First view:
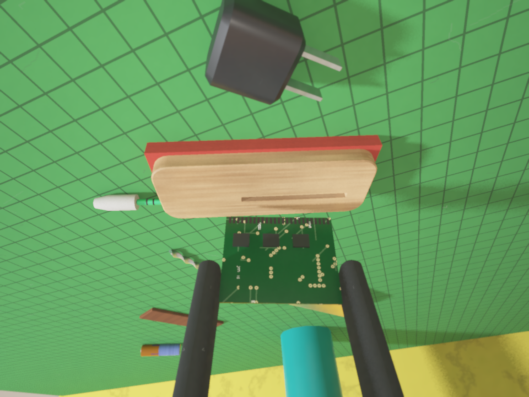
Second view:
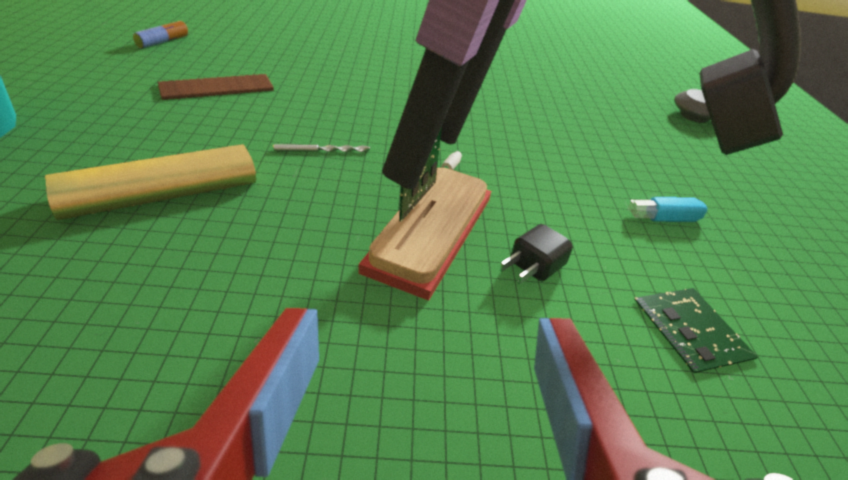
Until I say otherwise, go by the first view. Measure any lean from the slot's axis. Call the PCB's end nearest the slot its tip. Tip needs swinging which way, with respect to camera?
Away from the camera.
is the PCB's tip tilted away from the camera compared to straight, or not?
no
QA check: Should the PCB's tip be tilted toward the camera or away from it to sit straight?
The tip should be tilted 3° away from the camera.
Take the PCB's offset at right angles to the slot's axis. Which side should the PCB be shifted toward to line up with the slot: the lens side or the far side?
the lens side
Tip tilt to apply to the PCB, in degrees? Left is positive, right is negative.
+4°
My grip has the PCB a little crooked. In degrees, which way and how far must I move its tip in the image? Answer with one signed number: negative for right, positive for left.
4°
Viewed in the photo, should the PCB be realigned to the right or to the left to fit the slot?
Right
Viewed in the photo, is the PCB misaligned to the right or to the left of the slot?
Left
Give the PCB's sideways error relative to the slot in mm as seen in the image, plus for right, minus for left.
-9.2 mm
